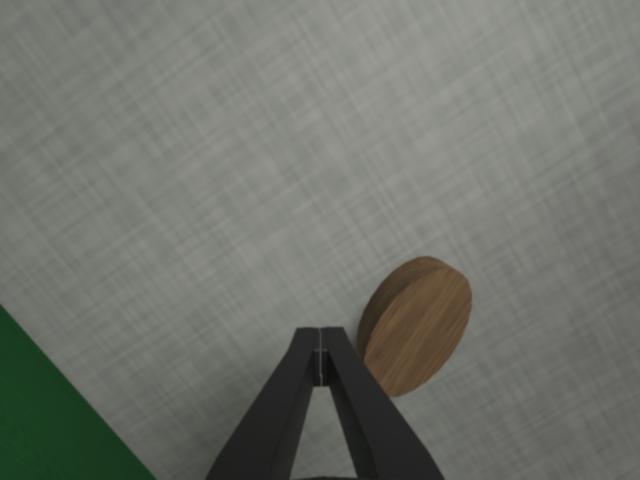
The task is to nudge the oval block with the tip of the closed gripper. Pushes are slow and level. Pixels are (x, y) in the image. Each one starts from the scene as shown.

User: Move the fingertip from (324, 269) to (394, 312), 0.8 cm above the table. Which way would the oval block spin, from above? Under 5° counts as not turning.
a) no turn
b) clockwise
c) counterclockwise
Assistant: a

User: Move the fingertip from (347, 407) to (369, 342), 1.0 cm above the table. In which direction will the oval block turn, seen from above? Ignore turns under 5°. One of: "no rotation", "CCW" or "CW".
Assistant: CW

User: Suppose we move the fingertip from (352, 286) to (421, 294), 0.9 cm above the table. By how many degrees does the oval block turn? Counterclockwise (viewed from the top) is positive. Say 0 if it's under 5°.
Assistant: -42

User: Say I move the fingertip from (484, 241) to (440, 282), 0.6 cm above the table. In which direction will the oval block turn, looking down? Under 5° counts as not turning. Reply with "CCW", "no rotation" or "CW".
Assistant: no rotation

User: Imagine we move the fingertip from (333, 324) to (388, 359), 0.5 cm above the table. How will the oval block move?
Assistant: It slides, and turns counterclockwise by about 45° (seen from above).

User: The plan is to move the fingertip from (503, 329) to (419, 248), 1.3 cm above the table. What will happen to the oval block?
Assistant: It slides, and turns counterclockwise by about 40° (seen from above).

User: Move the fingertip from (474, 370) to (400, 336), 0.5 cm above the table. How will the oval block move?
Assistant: It slides, and turns clockwise by about 35° (seen from above).

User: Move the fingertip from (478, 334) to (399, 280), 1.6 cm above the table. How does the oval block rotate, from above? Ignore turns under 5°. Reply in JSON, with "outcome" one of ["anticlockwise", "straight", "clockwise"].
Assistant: {"outcome": "anticlockwise"}

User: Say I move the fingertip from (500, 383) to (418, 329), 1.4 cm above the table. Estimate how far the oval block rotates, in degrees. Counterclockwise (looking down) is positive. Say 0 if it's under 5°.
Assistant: 0

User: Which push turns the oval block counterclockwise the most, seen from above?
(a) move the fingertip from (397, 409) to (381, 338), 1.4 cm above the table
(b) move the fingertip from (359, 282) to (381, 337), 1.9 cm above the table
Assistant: (b)

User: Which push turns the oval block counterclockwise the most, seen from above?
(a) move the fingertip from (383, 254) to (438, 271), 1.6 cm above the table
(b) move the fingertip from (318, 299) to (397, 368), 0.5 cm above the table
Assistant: (b)
